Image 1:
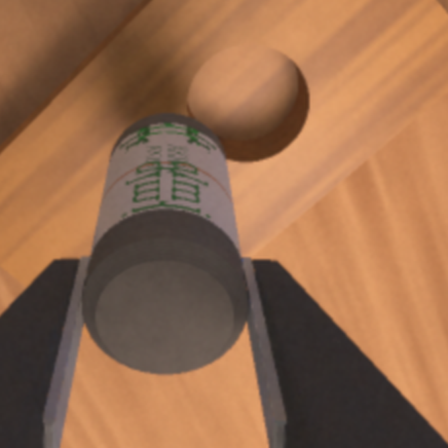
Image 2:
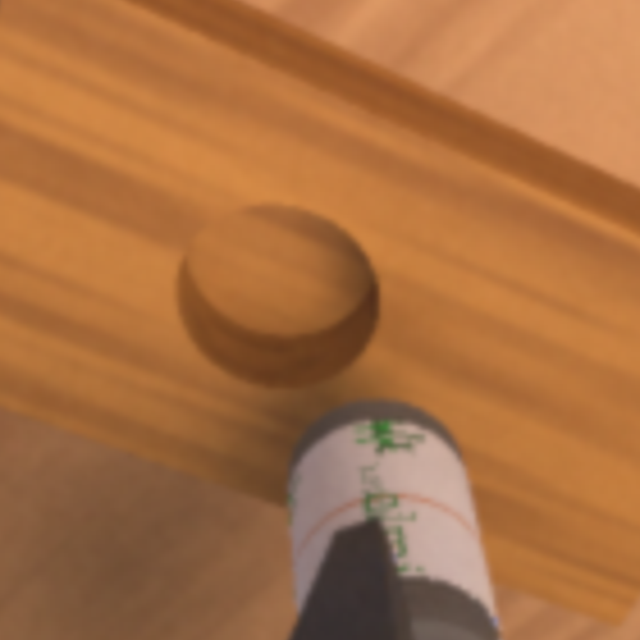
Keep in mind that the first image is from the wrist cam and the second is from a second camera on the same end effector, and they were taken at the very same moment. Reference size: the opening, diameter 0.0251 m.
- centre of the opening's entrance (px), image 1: (248,105)
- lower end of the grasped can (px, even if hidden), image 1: (168,163)
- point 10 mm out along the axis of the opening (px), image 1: (253,120)
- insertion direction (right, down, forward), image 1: [-0.01, -0.38, 0.93]
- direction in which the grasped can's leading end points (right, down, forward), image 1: [0.00, -0.43, 0.90]
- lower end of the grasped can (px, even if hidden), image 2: (375,467)
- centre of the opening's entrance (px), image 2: (279,300)
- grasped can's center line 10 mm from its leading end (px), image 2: (381,513)
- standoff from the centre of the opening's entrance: 17.6 mm
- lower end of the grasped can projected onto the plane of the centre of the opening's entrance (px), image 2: (373,393)
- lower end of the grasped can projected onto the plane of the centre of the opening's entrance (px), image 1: (168,133)
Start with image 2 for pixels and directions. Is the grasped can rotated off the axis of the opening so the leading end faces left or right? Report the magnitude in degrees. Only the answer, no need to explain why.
4 degrees left
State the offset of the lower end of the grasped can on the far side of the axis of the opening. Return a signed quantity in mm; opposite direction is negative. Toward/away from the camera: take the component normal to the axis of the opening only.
12.6
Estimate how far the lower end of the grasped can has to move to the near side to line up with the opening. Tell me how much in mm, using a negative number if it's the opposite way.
12.6
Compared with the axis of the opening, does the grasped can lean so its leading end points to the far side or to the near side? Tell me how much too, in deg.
1 degree to the far side
